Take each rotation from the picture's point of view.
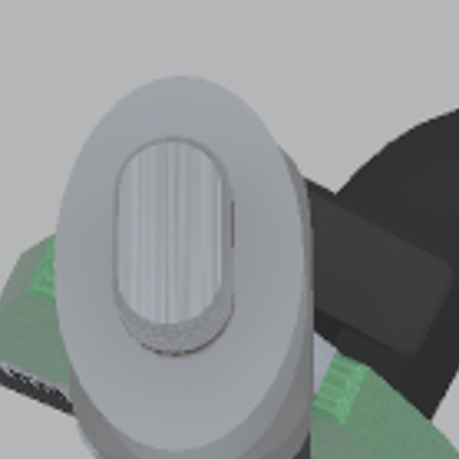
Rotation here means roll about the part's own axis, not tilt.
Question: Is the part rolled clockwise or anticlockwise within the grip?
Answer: anticlockwise
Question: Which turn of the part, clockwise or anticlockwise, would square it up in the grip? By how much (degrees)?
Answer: 25° clockwise
